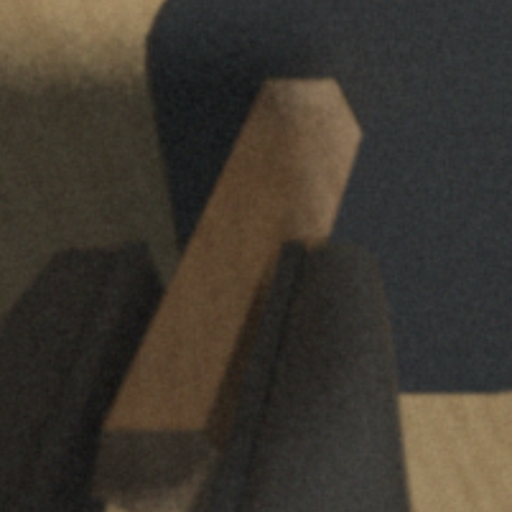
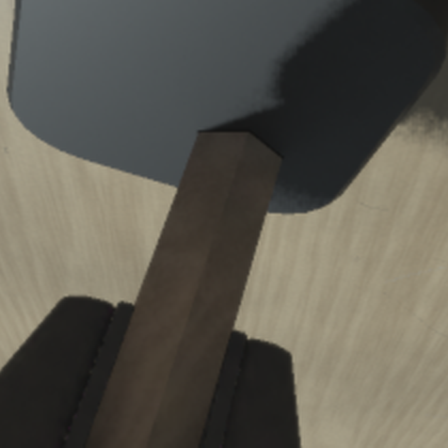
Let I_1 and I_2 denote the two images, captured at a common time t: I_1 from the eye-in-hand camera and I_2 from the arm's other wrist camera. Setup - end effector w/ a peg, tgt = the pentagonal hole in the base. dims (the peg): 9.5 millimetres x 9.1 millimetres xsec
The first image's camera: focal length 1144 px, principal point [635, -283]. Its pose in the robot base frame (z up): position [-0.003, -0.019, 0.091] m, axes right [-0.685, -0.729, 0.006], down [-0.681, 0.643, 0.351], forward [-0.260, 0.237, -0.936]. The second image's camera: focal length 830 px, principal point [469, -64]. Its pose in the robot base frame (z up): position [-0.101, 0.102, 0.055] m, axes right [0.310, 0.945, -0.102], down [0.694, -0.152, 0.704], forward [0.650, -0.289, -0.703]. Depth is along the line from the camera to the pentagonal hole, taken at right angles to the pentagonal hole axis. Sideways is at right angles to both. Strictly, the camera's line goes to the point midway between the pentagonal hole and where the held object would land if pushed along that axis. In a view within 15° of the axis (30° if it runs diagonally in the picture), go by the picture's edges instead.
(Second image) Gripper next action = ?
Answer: It's lined up and straight, so guide it straight in.
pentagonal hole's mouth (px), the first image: [306, 117]
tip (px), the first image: [305, 118]
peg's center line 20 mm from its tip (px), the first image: [228, 311]
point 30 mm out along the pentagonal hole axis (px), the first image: [178, 444]
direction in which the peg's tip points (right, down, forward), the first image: [0.00, -0.35, 0.94]
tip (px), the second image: [237, 152]
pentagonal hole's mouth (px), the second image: [238, 150]
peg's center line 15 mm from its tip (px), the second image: [192, 287]
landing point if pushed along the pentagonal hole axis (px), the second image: [237, 150]
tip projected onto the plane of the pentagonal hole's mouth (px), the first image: [305, 117]
